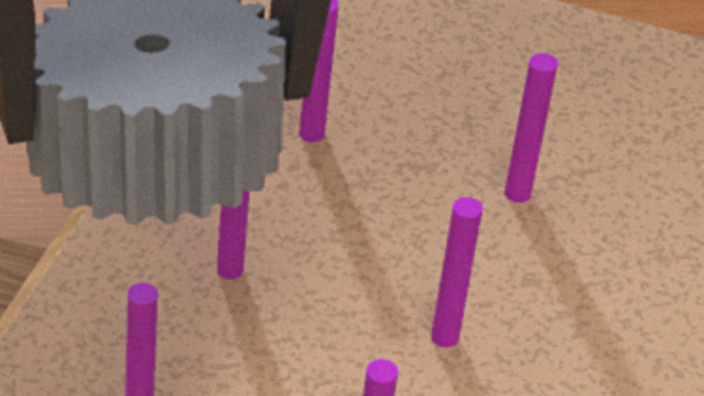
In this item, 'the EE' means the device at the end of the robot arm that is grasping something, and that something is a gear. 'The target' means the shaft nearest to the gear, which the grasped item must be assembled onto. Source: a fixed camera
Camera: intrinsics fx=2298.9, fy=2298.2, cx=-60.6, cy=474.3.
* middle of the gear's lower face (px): [153, 151]
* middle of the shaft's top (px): [142, 293]
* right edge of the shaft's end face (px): [158, 293]
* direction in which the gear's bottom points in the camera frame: [0.08, 0.75, 0.66]
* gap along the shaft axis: 40.6 mm
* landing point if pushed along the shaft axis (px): [148, 307]
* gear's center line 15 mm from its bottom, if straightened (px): [155, 88]

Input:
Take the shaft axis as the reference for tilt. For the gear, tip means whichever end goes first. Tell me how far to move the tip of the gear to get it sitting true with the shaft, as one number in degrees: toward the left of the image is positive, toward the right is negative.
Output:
2°

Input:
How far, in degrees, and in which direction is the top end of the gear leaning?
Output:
2° to the left

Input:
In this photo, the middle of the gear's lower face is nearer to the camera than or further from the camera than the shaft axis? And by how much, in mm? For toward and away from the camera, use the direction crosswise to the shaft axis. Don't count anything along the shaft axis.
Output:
3.9 mm nearer

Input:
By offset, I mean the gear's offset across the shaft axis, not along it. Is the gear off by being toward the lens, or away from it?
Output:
Toward the lens, 3.9 mm.

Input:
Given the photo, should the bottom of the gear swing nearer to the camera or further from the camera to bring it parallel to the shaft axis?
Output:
further

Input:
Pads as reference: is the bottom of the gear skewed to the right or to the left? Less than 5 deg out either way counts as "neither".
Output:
neither

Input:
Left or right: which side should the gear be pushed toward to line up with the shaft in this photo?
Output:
left
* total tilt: 8 deg
